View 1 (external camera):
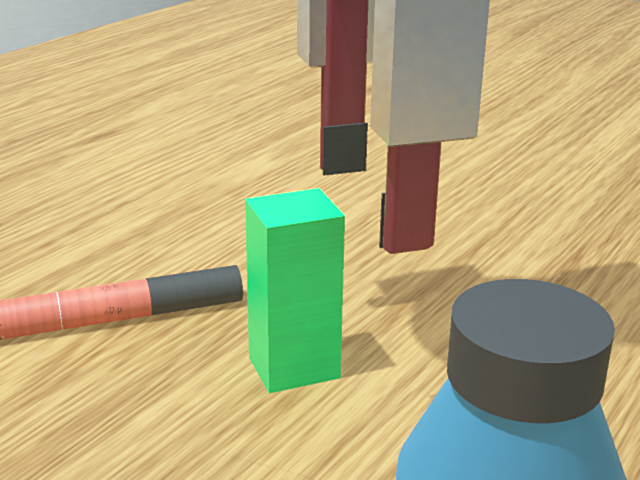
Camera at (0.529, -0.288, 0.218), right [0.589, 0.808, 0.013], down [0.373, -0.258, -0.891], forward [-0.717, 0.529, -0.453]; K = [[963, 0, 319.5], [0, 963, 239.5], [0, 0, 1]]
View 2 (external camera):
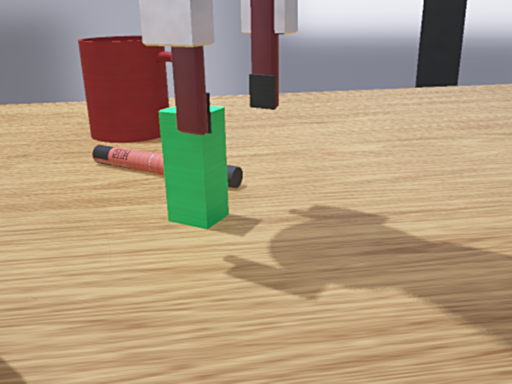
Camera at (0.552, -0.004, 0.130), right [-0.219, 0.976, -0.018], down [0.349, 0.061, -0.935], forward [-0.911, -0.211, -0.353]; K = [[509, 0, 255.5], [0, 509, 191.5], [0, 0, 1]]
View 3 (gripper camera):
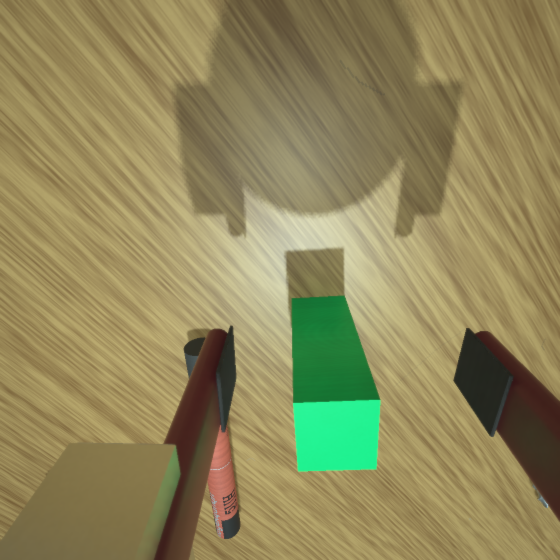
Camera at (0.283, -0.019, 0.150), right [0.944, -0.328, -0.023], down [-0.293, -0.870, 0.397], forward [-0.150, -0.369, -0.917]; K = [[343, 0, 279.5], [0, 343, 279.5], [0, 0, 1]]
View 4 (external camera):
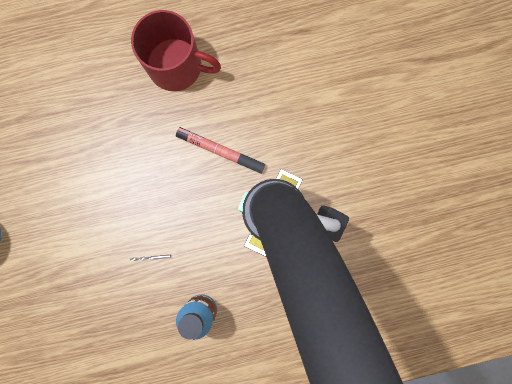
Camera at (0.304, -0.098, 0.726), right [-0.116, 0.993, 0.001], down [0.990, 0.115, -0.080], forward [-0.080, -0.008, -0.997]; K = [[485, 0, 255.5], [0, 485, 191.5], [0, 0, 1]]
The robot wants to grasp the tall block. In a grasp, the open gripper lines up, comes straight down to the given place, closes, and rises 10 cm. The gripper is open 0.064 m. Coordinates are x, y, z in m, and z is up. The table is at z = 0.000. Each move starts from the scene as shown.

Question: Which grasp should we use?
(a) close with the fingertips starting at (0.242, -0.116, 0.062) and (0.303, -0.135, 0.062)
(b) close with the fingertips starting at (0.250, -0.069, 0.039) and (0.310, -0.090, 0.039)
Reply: (a)
